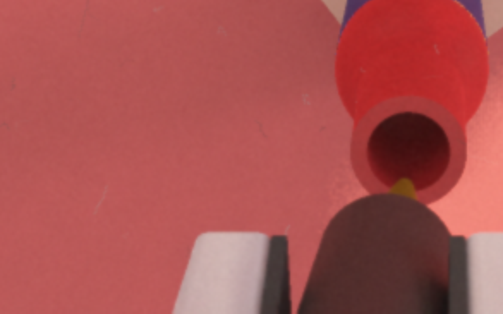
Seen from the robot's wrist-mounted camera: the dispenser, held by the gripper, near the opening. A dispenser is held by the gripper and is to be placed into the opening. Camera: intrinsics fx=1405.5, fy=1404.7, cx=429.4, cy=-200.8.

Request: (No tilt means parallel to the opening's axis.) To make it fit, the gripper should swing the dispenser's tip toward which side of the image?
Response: Left
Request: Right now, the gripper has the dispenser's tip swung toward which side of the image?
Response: Right
